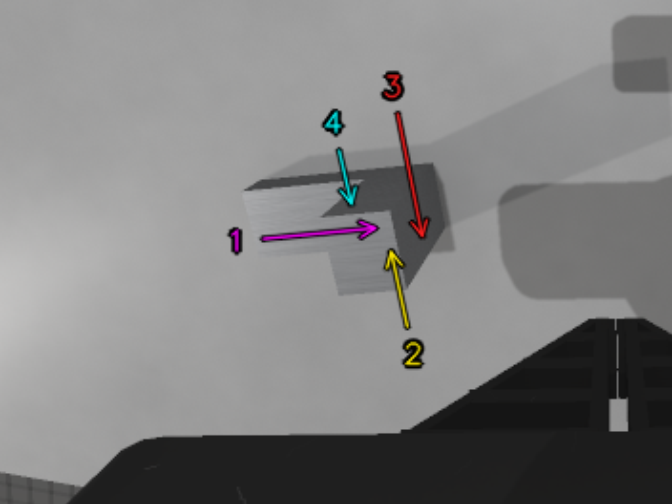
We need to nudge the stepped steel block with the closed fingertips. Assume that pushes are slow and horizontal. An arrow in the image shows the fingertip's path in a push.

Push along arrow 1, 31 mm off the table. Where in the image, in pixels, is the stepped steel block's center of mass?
(363, 219)

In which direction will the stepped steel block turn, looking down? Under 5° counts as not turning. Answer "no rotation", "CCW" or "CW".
no rotation
